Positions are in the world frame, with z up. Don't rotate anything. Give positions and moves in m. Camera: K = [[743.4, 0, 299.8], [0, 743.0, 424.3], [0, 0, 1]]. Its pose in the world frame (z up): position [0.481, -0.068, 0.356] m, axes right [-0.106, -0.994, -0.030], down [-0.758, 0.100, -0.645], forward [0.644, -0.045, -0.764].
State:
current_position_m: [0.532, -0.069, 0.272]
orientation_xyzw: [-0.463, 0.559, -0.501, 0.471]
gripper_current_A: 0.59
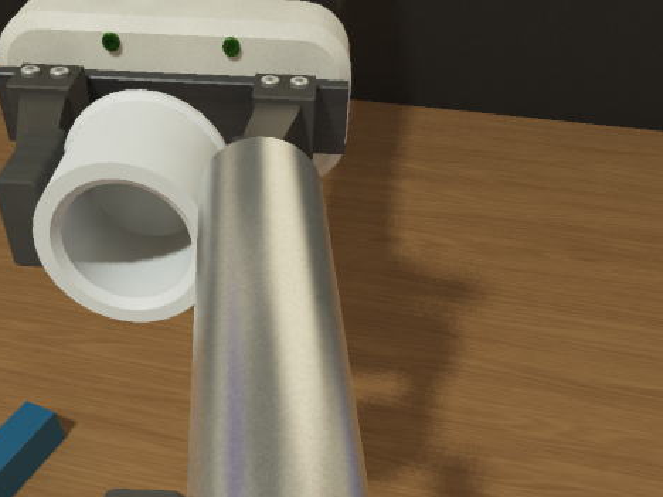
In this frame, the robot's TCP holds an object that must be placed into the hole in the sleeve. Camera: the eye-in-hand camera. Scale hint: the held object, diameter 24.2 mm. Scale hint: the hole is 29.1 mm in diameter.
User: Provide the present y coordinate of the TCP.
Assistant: -0.069 m

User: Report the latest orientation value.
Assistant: [-0.463, 0.559, -0.501, 0.471]

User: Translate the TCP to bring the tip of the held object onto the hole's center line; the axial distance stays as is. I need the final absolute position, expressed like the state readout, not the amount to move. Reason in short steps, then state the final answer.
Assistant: Now at [0.532, -0.069, 0.272]
Move by [0.002, 0.032, -0.016]
x: 0.532 + 0.002 = 0.534
y: -0.069 + 0.032 = -0.037
z: 0.272 - 0.016 = 0.256
Answer: [0.534, -0.037, 0.256]
